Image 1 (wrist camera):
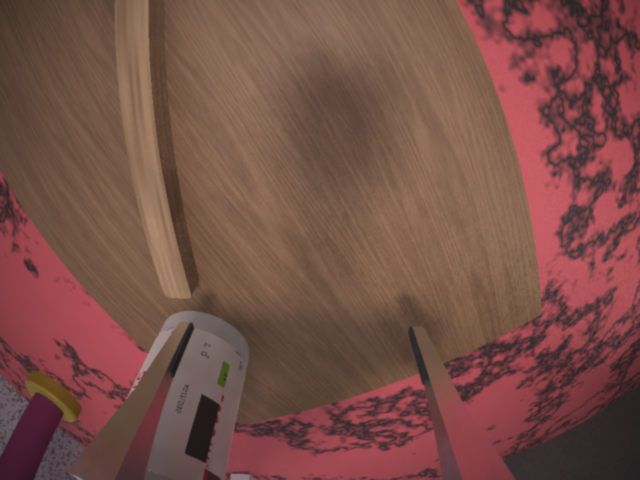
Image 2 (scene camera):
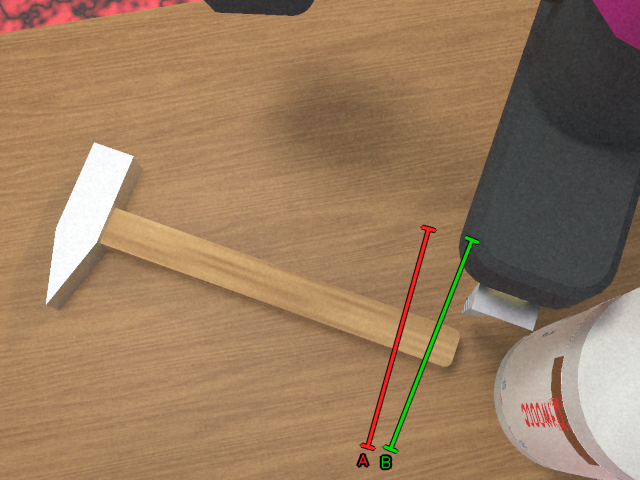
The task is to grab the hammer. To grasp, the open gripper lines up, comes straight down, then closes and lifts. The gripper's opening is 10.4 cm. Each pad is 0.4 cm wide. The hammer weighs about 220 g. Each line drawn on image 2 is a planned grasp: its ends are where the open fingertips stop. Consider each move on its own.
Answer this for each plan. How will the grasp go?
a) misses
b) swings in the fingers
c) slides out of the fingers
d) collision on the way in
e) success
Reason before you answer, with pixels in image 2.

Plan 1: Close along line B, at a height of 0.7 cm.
Open fingertips: [390, 449] and [471, 240]
Way in: clear.
The fingers overlap it by 0.8 cm from their tips.
Width at the pads: 1.7 cm
Once gripped, the pads press on it head-on.
Weight: about 220 g
Center of mass: [116, 224], 15.8 cm horizontally from the middle of where it's gripped
That's more twist than the pads can resist.
Answer: b

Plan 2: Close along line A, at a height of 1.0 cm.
Open fingertips: [367, 446] and [428, 228]
Way in: clear.
The fingers overlap it by 0.5 cm from their tips.
Width at the pads: 1.7 cm
Once gripped, the pads press on it head-on.
Weight: about 220 g
Center of mass: [116, 224], 14.2 cm horizontally from the middle of where it's gripped
That's more twist than the pads can resist.
Answer: b
